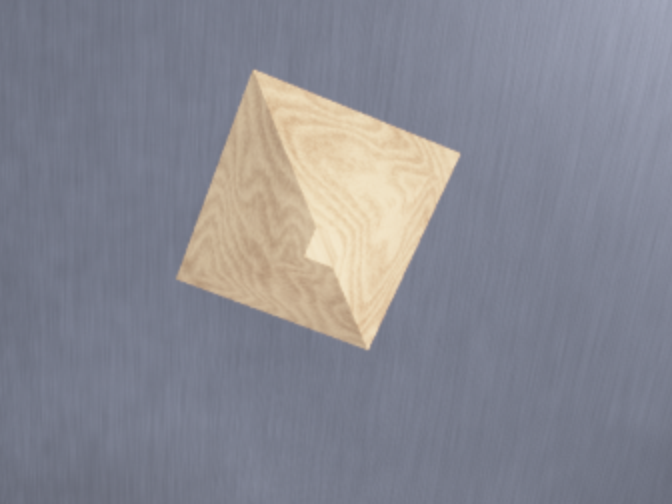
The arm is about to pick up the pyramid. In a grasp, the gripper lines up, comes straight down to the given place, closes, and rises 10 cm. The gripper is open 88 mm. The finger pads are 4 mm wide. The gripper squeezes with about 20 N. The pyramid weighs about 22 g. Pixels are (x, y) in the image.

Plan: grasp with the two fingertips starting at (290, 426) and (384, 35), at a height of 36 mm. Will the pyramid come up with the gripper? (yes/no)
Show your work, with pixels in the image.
Way in: clear.
Between the pads: nothing. They close 4 mm short of it.
Answer: no
